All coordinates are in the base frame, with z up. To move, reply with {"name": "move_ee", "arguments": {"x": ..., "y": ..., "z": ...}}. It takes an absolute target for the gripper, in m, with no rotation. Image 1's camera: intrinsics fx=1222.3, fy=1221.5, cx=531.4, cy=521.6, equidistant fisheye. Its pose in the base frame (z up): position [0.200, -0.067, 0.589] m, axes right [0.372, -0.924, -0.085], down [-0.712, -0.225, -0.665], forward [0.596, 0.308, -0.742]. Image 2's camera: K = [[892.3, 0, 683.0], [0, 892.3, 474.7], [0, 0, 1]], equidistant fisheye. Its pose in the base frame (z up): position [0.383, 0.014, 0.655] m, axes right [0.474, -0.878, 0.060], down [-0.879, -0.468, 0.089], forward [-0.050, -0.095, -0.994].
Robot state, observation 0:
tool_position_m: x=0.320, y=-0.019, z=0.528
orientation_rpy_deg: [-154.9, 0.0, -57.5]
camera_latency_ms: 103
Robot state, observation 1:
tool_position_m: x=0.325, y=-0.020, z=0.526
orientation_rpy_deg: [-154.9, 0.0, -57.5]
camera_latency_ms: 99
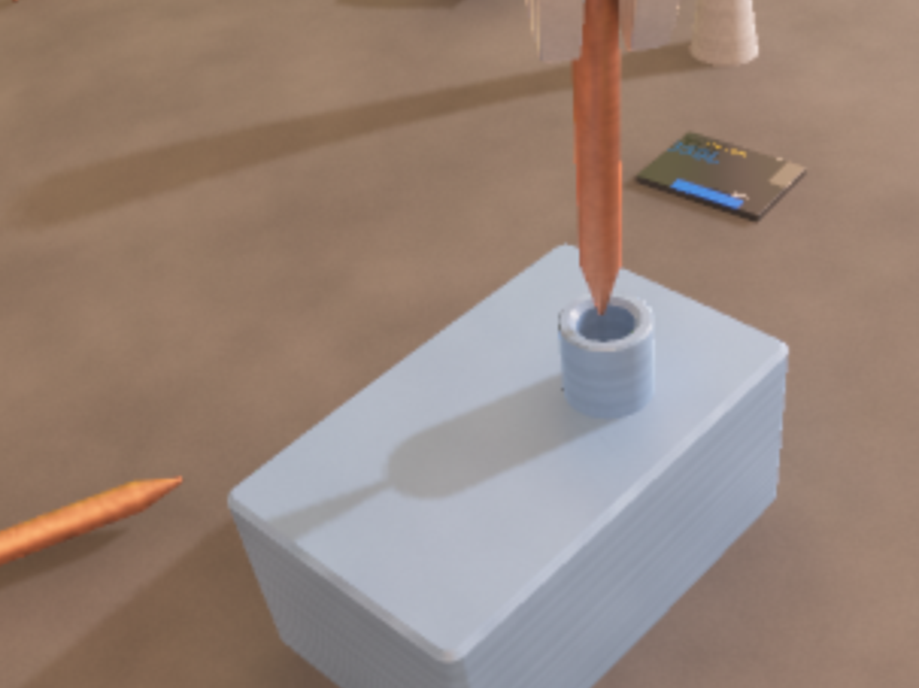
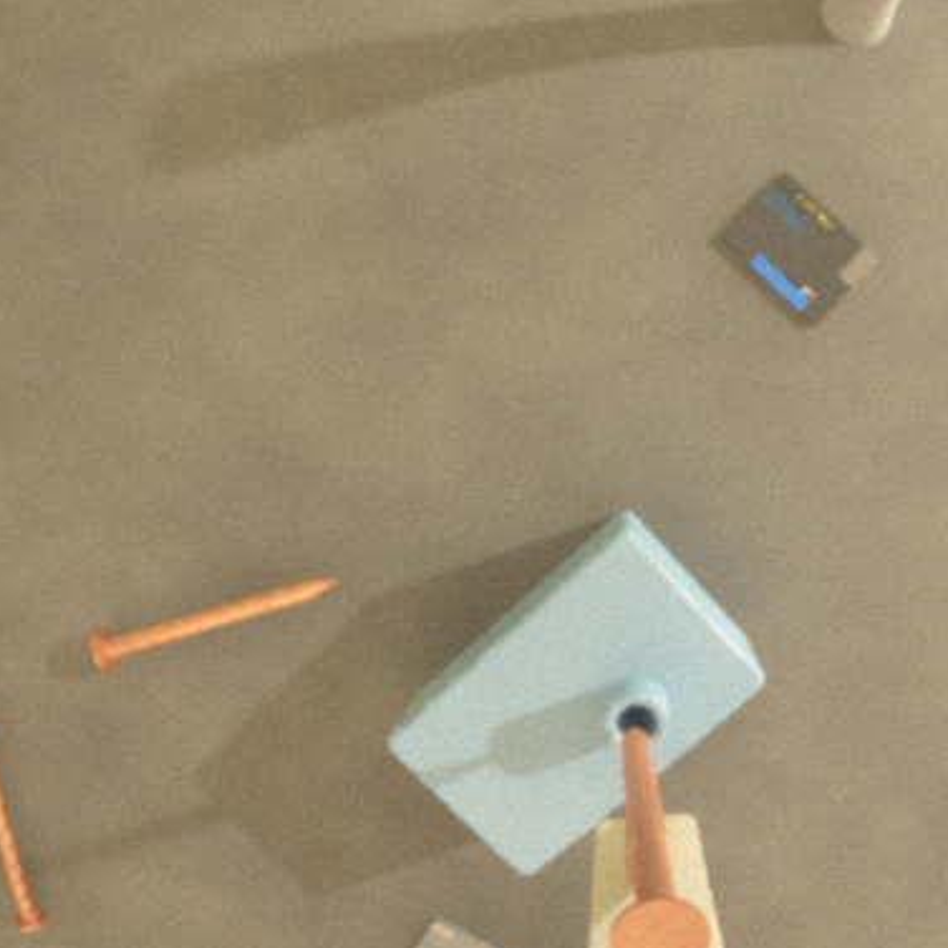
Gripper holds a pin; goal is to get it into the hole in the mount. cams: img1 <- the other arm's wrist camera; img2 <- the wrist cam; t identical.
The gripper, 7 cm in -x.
{"name": "move_ee", "arguments": {"x": 0.255, "y": -0.020, "z": 0.526}}

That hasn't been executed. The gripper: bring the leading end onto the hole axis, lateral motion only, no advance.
{"name": "move_ee", "arguments": {"x": 0.325, "y": -0.020, "z": 0.526}}
